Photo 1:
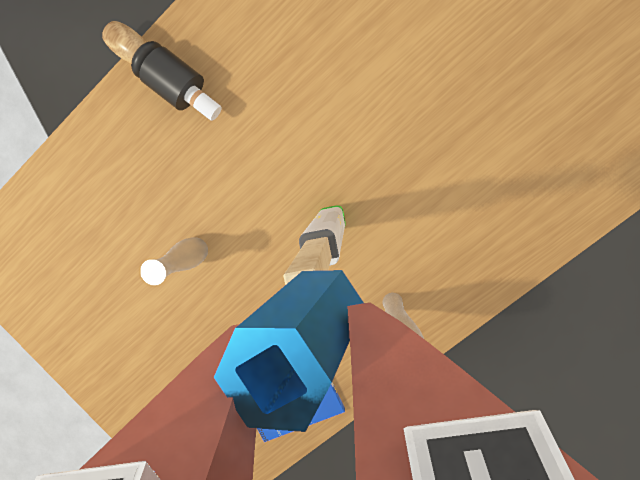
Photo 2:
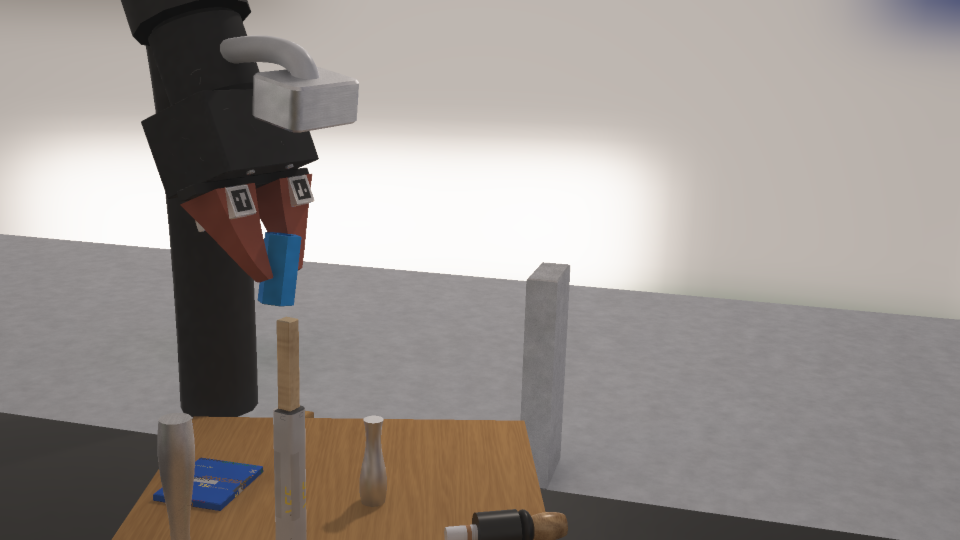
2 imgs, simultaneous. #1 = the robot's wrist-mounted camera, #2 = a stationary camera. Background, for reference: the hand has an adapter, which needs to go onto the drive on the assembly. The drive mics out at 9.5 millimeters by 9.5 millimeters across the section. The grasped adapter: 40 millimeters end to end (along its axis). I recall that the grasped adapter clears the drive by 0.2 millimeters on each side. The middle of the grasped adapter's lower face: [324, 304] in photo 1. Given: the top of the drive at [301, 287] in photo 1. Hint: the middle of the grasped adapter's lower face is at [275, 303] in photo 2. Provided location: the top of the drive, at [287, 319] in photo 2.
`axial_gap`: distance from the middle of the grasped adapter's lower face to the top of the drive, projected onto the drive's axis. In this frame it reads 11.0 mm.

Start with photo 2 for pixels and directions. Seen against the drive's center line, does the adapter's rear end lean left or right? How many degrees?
Right, 7.1°
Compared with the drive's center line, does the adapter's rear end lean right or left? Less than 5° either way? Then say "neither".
Right
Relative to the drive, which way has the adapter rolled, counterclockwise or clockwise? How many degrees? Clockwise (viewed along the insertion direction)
Counterclockwise, 23.4°
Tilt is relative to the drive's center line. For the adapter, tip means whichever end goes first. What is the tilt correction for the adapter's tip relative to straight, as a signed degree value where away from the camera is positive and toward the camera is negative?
+5.9°
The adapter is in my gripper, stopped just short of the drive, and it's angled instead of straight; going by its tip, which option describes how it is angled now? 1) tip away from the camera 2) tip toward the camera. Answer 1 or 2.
2
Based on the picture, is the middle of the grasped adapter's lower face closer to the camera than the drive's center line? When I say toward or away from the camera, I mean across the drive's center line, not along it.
Yes
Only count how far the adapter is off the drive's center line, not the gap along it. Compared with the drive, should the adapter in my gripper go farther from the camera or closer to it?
It should go farther from the camera.
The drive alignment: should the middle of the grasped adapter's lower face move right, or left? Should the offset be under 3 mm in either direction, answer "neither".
Right
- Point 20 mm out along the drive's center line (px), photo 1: [291, 310]
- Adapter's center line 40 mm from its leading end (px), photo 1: [271, 378]
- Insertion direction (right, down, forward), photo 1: [0.08, -0.18, 0.98]
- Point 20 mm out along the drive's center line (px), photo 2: [287, 286]
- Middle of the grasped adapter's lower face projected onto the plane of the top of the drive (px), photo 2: [276, 321]
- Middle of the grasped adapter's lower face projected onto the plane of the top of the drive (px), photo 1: [327, 292]
